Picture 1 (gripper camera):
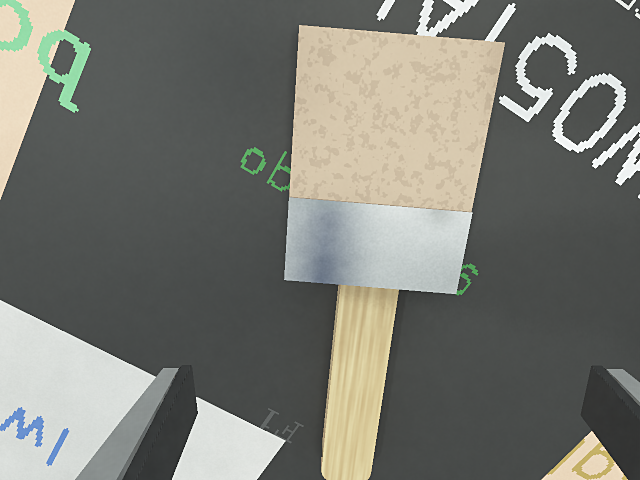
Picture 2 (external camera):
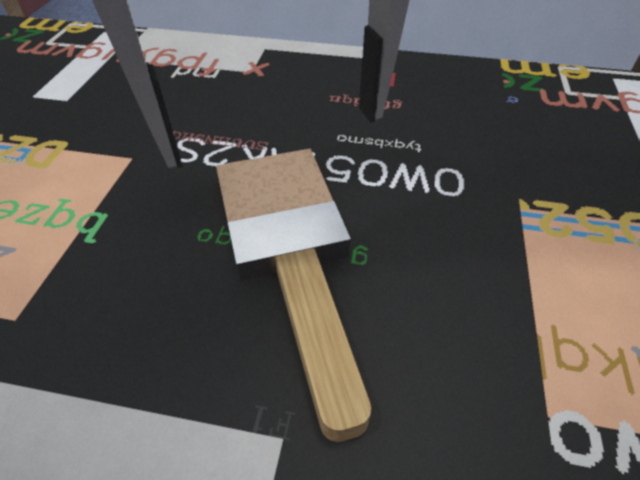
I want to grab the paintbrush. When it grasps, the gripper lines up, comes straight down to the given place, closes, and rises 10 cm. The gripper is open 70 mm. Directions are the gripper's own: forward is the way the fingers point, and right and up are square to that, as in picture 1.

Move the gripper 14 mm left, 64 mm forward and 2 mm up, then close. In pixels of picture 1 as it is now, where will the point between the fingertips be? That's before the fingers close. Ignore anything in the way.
(319, 253)

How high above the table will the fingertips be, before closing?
7 mm

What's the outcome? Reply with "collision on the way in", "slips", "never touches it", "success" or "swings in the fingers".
collision on the way in

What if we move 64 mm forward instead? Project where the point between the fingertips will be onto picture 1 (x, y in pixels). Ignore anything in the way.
(362, 256)

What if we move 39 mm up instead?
(397, 173)

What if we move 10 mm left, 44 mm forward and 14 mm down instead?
(333, 328)

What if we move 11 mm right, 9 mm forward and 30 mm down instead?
(426, 477)
